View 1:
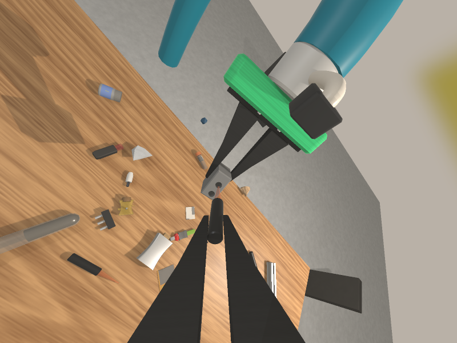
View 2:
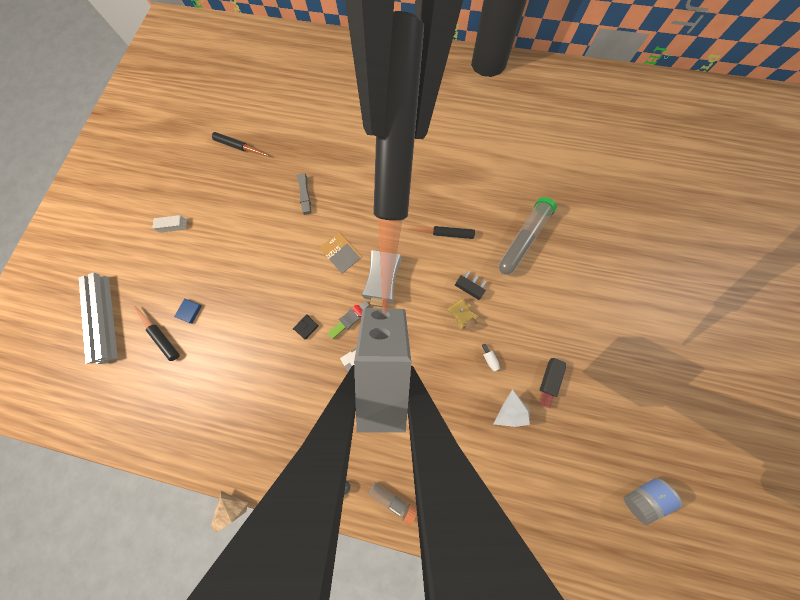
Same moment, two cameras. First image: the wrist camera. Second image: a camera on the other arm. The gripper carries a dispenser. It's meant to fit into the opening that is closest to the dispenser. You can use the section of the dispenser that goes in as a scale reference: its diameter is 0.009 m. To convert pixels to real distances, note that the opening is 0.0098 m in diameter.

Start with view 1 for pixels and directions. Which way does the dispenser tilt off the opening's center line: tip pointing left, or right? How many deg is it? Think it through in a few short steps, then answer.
Tip at (218, 186)
50 mm back along its center line: (217, 207)
If it were straight, that would be at (218, 207)
The difference has a component of 1.2 px left
At about 0.95 px/mm, that's 1.2 / 0.95 = 1.3 mm
Its rear end leans asin(1.3 / 50) = 1° that way, so its tip points right
So: Right, 1°
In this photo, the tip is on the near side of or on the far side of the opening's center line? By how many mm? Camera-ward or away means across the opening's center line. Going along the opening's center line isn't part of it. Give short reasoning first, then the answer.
View 1: tip at (218, 186), opening at (218, 185)
View 2: tip at (384, 312), opening at (379, 333)
Let g be the gap along the axis, d the offset away from view 1's camera, and s the offset to the right in view 1
s ≈ -0.1 mm
In view 1 it looks 2.2 mm out along the axis: 0.43 g + 0.9 d = 2.2
In view 2 it looks 9.0 mm out along the axis: 0.83 g + 0.45 d - 0.32 s = 9.0
Solving: g = 12.8 mm, d = -3.7 mm
So: Near side, 3.7 mm
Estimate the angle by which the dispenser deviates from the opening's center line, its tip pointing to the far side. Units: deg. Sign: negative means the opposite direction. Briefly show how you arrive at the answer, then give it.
Tip at (218, 186)
50 mm back along its center line: (217, 207)
If it were straight, that would be at (218, 207)
The difference has a component of 0.7 px to the near side
At about 0.82 px/mm, that's 0.7 / 0.82 = 0.9 mm
Its rear end leans asin(0.9 / 50) = 1° that way, so its tip points to the far side
So: 1
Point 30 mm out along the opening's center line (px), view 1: (218, 195)
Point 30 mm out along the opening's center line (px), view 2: (380, 273)
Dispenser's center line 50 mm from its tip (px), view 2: (392, 190)
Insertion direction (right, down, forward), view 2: [-0.05, 0.89, 0.45]
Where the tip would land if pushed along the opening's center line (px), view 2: (384, 337)
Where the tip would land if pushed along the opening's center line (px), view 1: (218, 182)
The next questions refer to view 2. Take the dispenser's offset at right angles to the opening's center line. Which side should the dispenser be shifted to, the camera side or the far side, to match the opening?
The far side, 2.8 mm.
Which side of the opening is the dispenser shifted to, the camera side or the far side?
The camera side, 2.8 mm.
